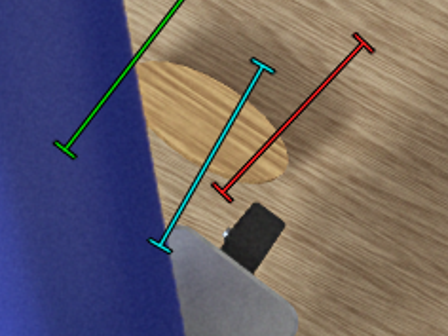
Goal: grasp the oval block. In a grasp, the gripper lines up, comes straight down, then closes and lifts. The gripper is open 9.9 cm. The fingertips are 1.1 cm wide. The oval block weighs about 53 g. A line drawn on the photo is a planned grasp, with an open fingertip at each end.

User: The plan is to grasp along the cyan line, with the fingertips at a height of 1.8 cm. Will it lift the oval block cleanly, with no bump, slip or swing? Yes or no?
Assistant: Yes
